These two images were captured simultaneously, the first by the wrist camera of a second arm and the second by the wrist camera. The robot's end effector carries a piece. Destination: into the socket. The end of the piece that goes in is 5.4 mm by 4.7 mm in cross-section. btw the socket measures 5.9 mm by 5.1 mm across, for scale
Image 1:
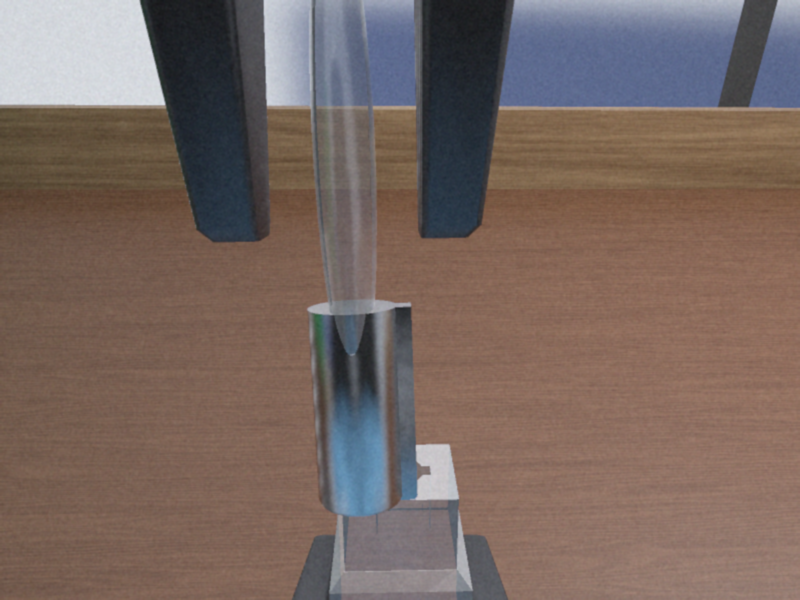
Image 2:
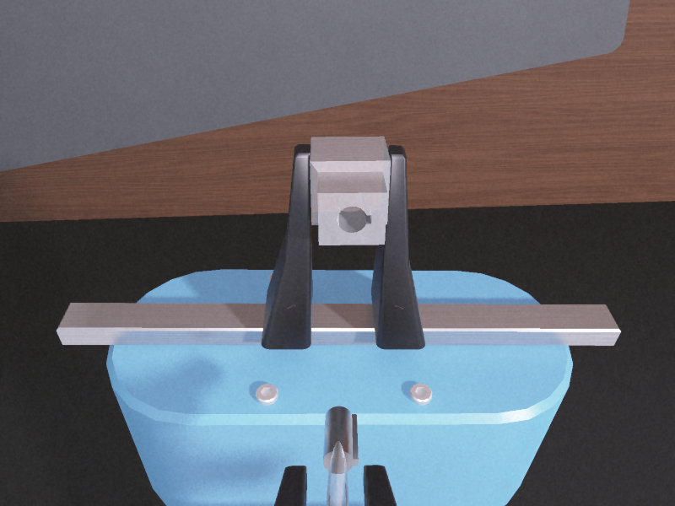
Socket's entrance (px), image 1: (399,470)
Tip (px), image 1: (361,496)
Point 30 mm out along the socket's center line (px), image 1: (398,187)
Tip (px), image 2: (338,416)
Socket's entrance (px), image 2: (352,219)
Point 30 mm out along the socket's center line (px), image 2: (362,336)
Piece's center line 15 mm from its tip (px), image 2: (337,484)
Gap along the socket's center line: 18 mm
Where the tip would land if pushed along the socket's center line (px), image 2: (336,346)
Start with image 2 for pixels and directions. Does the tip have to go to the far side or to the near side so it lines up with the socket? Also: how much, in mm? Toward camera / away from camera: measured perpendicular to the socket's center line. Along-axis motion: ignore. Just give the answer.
Near side, 28 mm
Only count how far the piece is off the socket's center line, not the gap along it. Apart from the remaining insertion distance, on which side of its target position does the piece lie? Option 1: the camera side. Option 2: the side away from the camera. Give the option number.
2
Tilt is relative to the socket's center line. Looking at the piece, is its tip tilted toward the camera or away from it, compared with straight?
away
